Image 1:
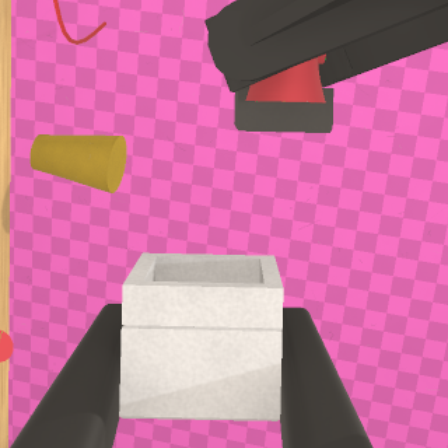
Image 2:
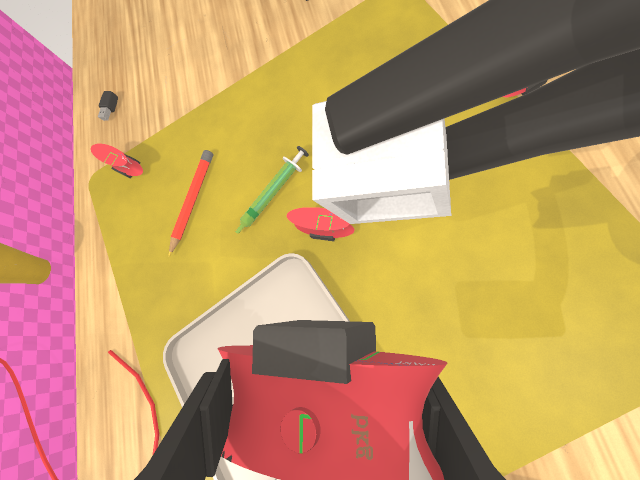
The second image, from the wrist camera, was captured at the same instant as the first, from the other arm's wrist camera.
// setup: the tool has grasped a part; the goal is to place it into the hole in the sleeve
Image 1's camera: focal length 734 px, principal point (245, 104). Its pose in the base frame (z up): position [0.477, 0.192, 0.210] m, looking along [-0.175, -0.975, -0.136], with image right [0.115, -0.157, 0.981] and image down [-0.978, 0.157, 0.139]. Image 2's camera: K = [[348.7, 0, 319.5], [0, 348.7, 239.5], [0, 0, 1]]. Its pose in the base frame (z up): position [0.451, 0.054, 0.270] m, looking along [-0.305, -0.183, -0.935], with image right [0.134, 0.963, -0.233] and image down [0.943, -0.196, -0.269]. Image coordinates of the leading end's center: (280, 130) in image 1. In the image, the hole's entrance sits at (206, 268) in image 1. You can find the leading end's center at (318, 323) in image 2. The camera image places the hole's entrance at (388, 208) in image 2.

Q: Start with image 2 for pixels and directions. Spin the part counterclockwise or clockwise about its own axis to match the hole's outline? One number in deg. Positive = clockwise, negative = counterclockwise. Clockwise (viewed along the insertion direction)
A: 2

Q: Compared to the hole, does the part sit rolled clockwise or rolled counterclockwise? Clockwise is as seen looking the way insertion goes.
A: Counterclockwise

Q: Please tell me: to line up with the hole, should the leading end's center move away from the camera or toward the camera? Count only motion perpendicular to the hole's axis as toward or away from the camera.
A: Away

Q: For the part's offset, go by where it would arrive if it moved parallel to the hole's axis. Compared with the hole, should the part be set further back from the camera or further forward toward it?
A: Further back

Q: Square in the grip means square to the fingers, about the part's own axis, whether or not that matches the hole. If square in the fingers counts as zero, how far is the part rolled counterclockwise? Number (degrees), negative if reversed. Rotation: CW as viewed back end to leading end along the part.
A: 24

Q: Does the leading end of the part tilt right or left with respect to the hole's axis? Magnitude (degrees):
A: 0°
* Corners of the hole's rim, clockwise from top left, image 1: (156, 256), (260, 258), (264, 283), (143, 281)
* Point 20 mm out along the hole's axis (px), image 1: (208, 168)
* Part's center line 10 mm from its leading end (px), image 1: (281, 84)
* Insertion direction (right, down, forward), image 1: [-0.03, 1.00, 0.00]
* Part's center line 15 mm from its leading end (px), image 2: (318, 398)
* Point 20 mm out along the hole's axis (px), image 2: (390, 289)
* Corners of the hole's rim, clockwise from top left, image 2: (330, 202), (430, 191), (437, 214), (357, 221)
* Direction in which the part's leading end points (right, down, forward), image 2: [0.00, -0.99, 0.16]
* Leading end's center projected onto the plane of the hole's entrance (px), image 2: (318, 198)
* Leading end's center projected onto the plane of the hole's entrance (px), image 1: (277, 257)

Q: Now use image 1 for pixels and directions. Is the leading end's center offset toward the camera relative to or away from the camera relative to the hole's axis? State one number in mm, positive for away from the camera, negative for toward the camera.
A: 12.9

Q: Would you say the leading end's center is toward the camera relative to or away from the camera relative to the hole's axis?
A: Away
